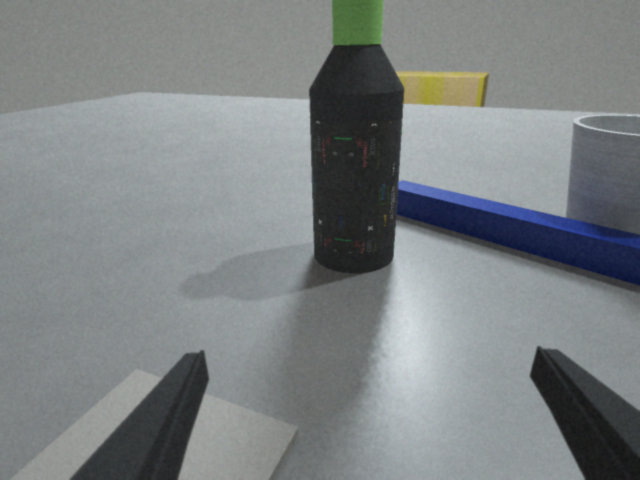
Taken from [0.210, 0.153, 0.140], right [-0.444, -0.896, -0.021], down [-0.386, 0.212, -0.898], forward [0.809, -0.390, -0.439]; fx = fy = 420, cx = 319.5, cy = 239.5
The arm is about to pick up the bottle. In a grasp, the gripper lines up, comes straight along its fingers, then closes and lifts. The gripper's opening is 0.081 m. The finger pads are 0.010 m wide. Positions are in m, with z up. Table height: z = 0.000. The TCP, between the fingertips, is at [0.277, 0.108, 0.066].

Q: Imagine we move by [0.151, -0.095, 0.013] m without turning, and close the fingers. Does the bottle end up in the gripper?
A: Yes.

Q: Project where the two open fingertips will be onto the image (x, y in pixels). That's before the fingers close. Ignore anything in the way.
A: [302, 144] and [434, 141]

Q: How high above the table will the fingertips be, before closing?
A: 0.079 m
